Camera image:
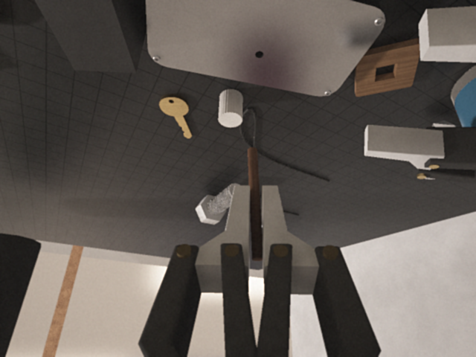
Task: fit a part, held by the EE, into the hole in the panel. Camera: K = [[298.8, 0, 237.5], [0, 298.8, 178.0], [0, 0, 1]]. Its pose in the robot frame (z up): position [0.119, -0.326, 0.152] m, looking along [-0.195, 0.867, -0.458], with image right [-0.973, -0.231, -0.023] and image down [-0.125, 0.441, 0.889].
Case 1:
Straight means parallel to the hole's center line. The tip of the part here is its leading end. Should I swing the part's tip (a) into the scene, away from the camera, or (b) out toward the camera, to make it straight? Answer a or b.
b
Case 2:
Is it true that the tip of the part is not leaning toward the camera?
Yes
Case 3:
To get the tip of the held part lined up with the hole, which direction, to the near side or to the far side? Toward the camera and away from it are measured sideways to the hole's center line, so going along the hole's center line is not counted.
Far side
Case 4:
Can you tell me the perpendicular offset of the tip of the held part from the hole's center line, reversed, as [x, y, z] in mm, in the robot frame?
[-4.2, 0.6, 0.0]
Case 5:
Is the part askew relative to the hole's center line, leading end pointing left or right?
Left
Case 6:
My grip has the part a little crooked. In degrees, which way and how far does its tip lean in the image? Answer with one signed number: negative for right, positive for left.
2.4°
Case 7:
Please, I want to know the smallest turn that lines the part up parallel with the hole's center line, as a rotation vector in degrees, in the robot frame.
[-5, 1, 0]
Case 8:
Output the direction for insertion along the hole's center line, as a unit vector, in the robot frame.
[0.00, 0.00, -1.00]
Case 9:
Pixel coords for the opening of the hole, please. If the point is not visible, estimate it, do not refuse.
(259, 54)
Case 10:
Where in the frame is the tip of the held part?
(252, 150)
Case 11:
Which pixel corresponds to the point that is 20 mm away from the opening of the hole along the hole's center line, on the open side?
(259, 80)
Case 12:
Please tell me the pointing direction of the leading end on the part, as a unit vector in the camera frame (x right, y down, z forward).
[-0.01, -0.85, 0.53]
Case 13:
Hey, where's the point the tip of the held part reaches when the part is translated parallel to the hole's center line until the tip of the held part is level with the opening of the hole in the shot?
(252, 52)
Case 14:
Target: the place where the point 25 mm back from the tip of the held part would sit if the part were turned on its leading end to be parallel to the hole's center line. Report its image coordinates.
(252, 200)
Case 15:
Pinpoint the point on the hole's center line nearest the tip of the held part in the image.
(260, 152)
